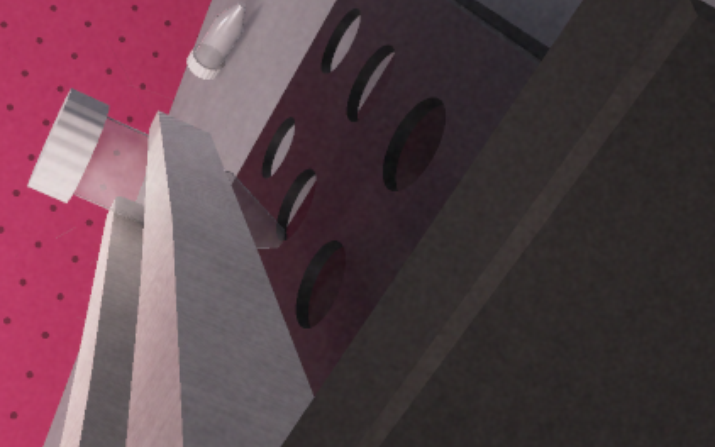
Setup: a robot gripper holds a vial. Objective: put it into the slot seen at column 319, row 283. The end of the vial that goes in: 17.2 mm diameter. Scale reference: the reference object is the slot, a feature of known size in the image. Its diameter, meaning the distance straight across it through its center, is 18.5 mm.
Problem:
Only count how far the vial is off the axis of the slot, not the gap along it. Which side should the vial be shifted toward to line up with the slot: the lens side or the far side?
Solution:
the lens side
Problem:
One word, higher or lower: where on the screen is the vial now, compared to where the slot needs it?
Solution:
higher
